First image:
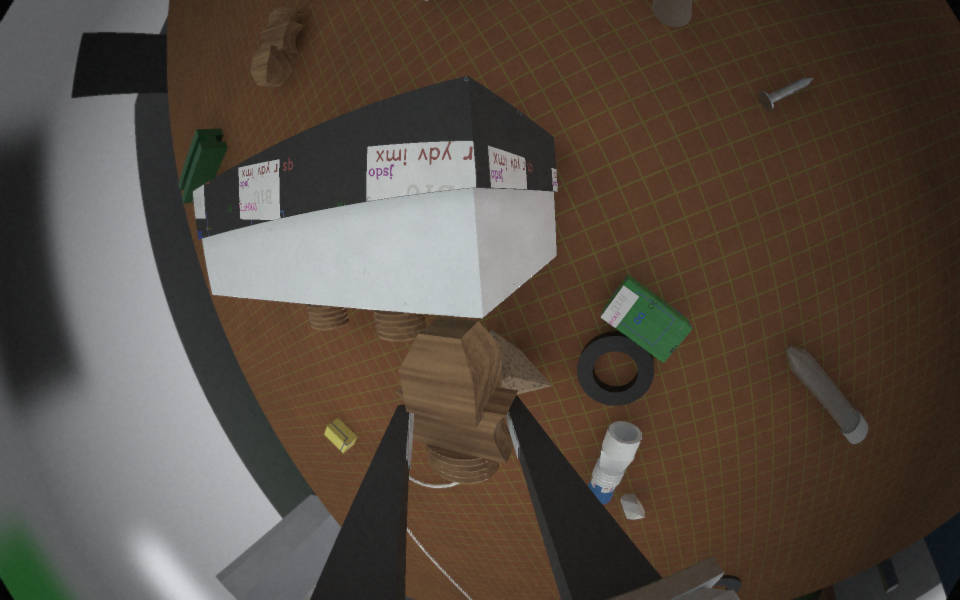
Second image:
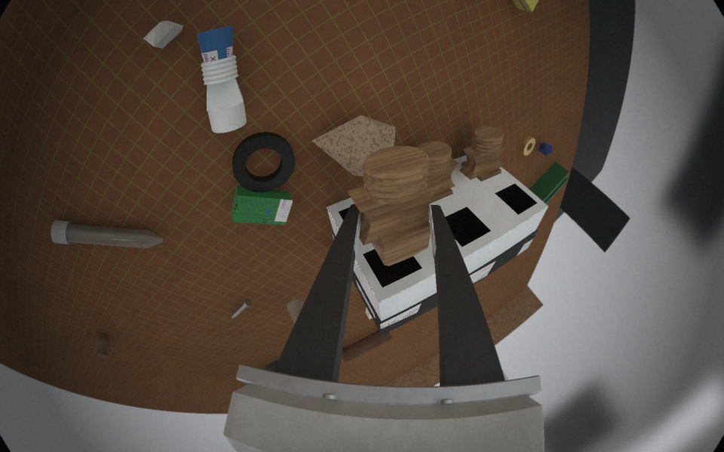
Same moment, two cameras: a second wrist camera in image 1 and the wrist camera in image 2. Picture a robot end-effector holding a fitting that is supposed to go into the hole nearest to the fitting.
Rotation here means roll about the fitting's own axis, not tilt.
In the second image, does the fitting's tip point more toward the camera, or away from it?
away
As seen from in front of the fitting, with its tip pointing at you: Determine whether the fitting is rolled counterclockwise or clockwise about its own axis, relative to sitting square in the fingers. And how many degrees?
clockwise, 28°
